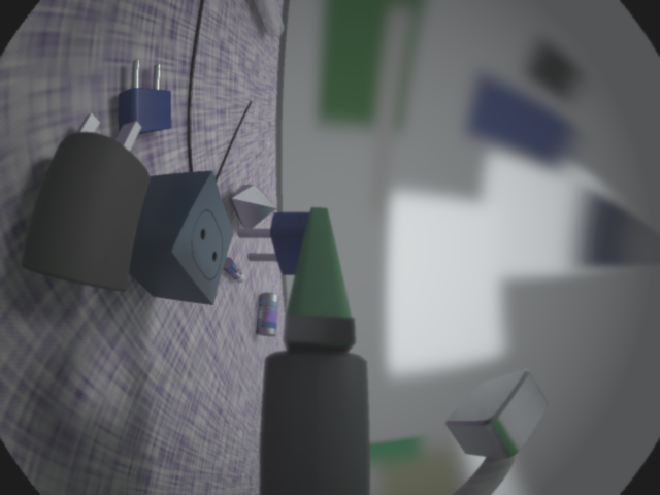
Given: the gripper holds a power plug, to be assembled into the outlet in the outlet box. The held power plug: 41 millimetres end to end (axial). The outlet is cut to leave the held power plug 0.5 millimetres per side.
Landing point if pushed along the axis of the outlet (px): (206, 244)
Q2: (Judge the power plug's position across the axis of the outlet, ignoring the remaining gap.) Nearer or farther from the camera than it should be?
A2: nearer
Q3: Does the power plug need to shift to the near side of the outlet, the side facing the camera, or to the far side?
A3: far
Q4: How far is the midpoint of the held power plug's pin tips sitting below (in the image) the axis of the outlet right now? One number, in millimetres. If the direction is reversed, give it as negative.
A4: -0.8
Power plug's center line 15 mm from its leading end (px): (273, 246)
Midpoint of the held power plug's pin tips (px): (243, 245)
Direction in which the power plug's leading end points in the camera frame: [-1.00, -0.01, -0.01]
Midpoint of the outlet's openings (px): (209, 245)
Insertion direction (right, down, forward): [-1.00, -0.04, -0.05]
